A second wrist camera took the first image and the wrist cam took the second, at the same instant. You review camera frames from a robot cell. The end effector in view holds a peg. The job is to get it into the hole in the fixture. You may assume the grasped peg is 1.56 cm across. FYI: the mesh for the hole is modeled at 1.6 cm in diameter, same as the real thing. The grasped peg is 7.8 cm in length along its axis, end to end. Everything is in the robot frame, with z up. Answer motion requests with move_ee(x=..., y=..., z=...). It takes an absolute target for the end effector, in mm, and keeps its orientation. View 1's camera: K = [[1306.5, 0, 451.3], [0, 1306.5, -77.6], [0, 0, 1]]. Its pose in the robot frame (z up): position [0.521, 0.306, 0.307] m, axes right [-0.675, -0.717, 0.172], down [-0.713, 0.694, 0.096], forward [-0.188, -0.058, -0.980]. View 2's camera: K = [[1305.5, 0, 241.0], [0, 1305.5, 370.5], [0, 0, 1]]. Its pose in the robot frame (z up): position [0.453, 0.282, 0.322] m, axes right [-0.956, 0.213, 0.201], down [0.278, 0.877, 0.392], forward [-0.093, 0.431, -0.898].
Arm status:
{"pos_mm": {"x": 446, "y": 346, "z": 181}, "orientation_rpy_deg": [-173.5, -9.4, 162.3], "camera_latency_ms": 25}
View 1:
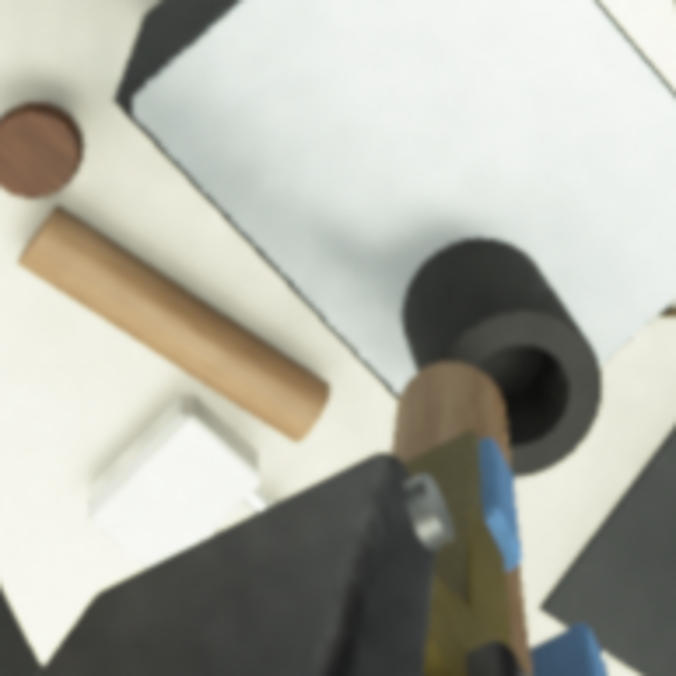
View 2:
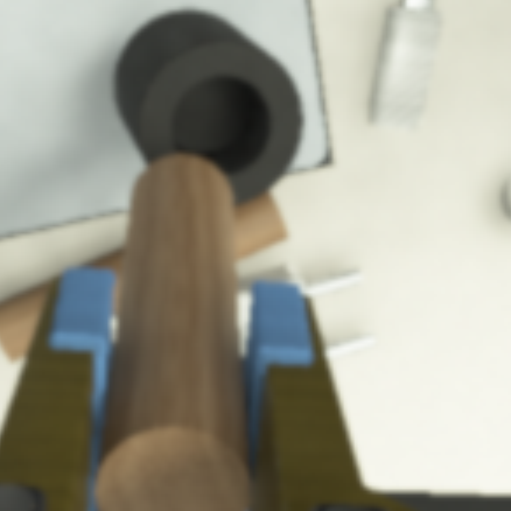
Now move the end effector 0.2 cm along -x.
move_ee(x=444, y=346, z=181)
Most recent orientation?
[-173.5, -9.4, 162.3]
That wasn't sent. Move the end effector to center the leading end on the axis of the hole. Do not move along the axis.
move_ee(x=436, y=339, z=181)
